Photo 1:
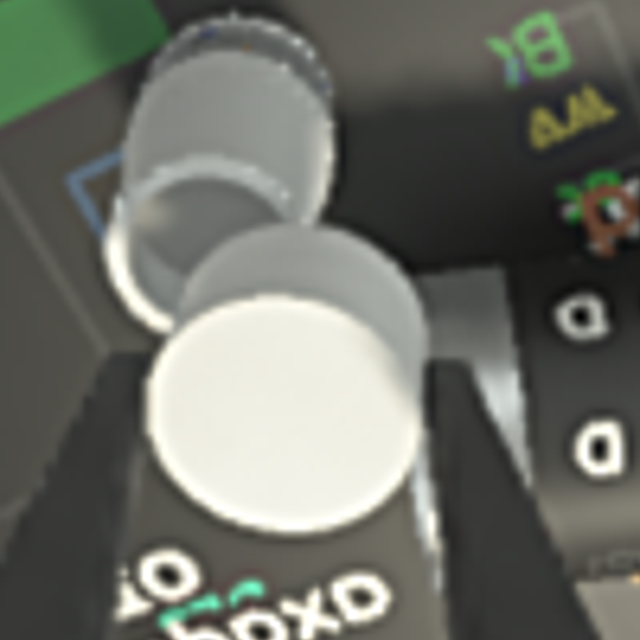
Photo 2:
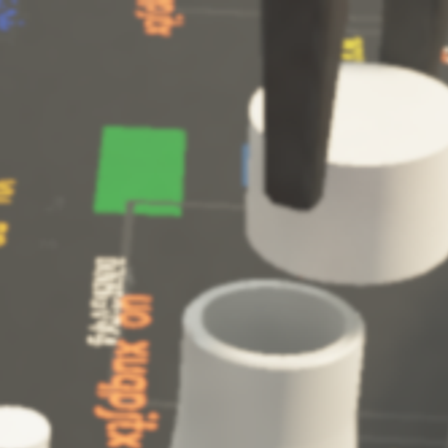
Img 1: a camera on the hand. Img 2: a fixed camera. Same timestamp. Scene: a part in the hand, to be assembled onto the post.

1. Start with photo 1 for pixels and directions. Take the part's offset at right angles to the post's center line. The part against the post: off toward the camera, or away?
away

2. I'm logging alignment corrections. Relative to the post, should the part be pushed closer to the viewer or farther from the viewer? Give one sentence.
It should be pushed closer to the viewer.

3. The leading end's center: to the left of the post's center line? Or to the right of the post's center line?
Right

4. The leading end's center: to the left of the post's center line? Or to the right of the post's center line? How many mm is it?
15.5 mm right

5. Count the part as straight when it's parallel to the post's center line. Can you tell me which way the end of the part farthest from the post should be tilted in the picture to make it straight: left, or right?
Right

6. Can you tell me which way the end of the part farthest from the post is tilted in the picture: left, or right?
Left
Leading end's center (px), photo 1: (300, 336)
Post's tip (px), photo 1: (208, 254)
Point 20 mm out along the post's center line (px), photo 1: (196, 315)
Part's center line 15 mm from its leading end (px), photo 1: (289, 388)
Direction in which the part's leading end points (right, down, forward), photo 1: [0.13, -0.51, 0.85]
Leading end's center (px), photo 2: (350, 231)
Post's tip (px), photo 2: (273, 320)
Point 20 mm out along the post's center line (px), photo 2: (282, 218)
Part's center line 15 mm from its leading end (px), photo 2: (355, 156)
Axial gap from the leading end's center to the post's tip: 13.3 mm
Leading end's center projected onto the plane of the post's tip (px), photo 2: (343, 297)
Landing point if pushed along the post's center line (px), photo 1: (303, 295)

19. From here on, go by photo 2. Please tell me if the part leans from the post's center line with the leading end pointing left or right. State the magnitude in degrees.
1° right

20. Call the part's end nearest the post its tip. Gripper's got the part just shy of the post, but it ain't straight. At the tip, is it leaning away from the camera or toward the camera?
Away

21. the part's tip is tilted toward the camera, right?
no

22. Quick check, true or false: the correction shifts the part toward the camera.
True

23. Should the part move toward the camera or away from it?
toward
